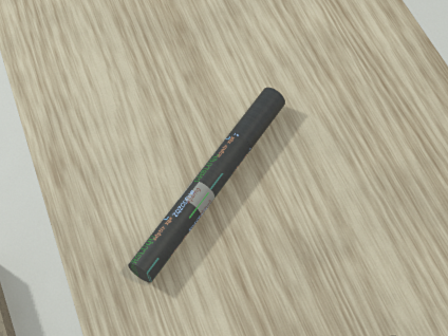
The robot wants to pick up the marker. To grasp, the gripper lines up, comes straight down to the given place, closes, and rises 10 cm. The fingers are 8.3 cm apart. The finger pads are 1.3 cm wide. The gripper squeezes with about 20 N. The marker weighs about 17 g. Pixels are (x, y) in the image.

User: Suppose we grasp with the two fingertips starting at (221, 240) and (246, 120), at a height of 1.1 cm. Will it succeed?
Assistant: No
